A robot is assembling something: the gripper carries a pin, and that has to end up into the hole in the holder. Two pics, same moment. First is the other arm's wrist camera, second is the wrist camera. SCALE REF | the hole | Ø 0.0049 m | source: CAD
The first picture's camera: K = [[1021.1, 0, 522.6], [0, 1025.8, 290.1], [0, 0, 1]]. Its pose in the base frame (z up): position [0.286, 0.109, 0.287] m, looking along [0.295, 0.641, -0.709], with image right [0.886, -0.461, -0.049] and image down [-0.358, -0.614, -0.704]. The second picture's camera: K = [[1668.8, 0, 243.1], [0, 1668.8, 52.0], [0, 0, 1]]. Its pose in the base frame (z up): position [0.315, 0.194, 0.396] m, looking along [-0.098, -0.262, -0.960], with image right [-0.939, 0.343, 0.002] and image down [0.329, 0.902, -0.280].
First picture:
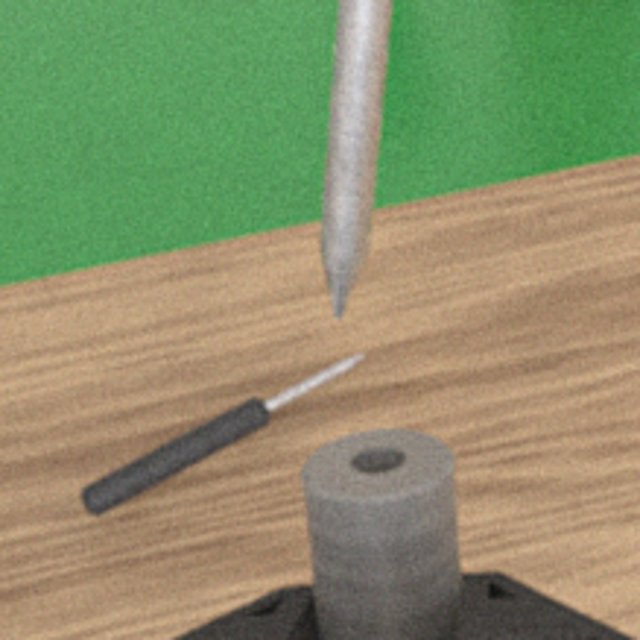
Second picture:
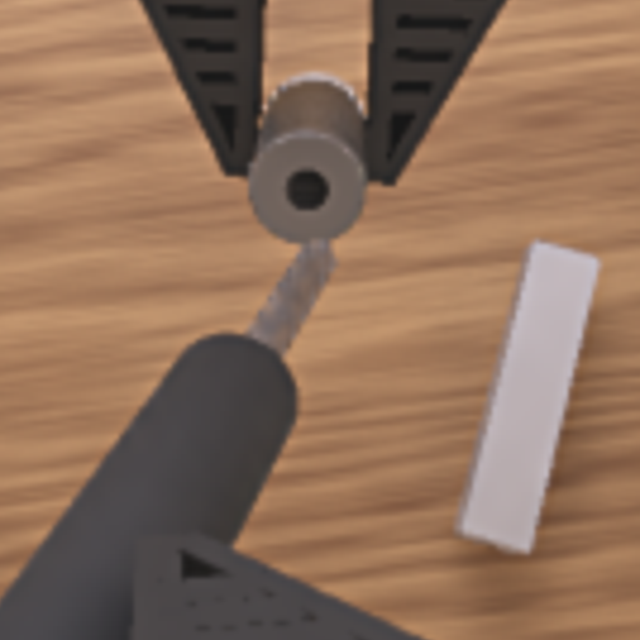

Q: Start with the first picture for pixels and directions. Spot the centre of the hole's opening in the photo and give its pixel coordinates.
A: (378, 460)
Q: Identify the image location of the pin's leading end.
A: (338, 318)
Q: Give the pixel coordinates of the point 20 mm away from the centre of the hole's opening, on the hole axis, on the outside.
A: (358, 233)
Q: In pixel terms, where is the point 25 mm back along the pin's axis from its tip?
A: (364, 11)
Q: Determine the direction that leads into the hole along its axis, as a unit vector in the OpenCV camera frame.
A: [0.04, 0.95, 0.31]
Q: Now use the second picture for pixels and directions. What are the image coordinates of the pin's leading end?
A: (327, 242)
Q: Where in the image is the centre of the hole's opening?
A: (307, 190)
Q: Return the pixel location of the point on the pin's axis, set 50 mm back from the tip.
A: (202, 447)
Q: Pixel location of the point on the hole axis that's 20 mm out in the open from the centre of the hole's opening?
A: (301, 244)
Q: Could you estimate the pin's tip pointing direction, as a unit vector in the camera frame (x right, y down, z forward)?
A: [0.23, -0.19, 0.95]
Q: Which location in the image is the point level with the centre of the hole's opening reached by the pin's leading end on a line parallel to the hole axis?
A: (329, 209)
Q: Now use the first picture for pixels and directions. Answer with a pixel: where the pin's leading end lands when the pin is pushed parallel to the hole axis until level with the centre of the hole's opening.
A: (350, 450)
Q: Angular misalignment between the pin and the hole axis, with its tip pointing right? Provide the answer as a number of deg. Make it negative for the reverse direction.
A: -9.8
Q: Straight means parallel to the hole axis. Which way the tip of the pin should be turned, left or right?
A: It should be turned to the right.
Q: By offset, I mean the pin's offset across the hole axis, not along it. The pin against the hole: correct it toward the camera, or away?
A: toward the camera
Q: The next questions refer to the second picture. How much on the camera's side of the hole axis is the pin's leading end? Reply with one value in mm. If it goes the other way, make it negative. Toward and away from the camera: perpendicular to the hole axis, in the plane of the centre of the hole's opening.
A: -2.0
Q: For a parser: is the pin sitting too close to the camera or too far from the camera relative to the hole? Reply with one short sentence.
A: It is too far from the camera.
